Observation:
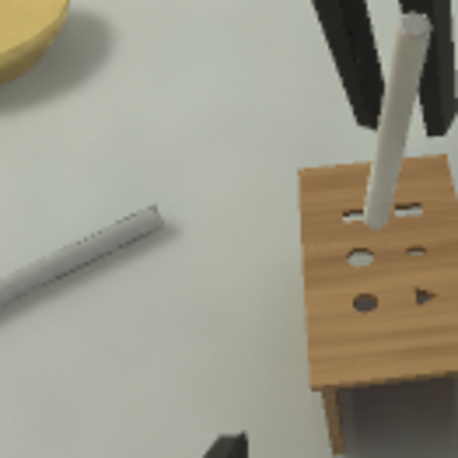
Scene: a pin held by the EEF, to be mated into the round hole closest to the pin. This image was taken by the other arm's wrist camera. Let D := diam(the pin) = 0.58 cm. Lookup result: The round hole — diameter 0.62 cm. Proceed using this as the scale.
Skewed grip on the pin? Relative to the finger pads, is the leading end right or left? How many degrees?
Left, 23 degrees

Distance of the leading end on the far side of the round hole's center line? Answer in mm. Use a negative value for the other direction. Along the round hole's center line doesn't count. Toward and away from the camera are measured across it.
1.9

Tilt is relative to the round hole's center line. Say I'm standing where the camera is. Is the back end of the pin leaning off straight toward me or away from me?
Toward

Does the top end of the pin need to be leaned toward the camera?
No

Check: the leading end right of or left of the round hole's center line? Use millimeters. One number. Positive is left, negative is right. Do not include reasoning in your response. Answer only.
-4.1

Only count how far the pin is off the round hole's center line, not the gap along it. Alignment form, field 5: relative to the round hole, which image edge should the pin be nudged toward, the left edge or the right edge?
Left edge

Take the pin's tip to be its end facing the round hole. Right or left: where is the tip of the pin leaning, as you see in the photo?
left
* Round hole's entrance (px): [365, 302]
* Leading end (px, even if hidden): [375, 218]
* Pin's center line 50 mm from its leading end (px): [400, 90]
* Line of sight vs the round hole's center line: 43 degrees
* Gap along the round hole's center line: 25.1 mm
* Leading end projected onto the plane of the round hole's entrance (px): [381, 295]
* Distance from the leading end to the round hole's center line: 4.5 mm
